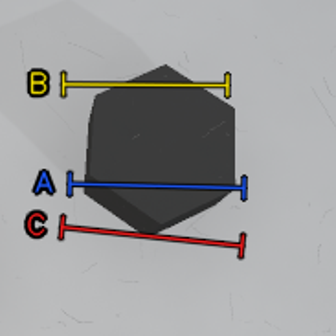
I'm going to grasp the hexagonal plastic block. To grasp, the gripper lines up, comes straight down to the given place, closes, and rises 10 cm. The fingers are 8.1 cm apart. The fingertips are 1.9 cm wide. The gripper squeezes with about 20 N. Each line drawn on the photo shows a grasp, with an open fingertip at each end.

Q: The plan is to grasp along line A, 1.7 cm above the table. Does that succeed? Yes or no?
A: Yes
